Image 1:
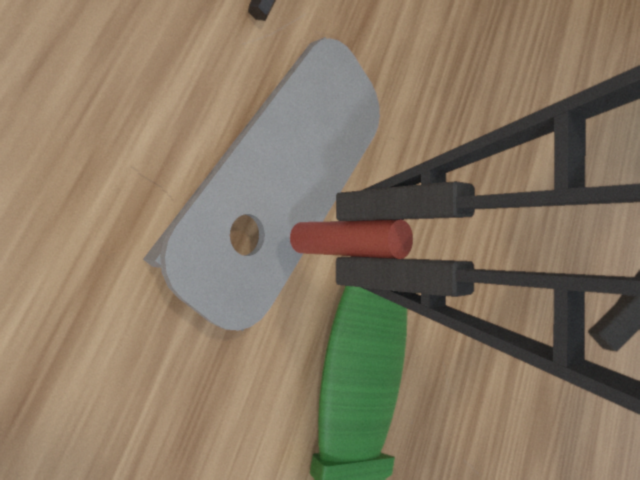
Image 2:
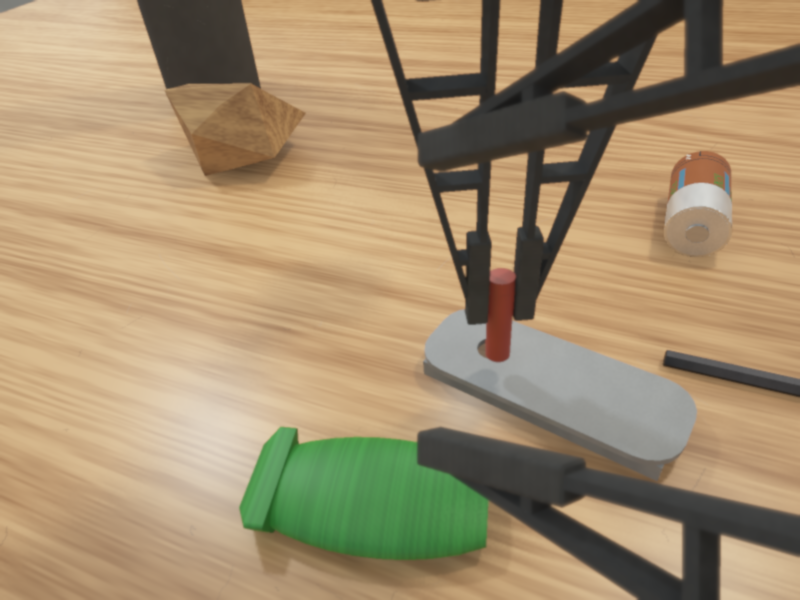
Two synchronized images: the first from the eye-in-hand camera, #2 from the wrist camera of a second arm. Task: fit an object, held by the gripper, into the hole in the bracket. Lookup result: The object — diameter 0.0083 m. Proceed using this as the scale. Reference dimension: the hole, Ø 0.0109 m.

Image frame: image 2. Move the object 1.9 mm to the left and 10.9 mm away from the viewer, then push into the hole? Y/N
Yes. It's already straight, so go ahead.
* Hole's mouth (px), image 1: (247, 235)
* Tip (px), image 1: (302, 237)
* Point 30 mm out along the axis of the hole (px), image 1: (328, 237)
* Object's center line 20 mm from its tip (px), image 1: (357, 238)
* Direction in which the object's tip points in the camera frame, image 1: [-0.66, -0.01, 0.75]
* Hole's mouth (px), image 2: (492, 348)
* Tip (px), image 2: (497, 353)
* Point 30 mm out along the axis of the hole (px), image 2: (494, 284)
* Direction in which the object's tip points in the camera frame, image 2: [0.07, 0.77, 0.63]
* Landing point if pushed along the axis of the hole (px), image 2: (496, 371)
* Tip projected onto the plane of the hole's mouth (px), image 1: (281, 237)

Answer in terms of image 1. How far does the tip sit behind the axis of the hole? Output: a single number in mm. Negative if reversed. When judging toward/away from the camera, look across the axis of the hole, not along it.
11.1

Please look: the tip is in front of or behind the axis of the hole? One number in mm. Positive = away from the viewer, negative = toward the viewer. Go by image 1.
11.1
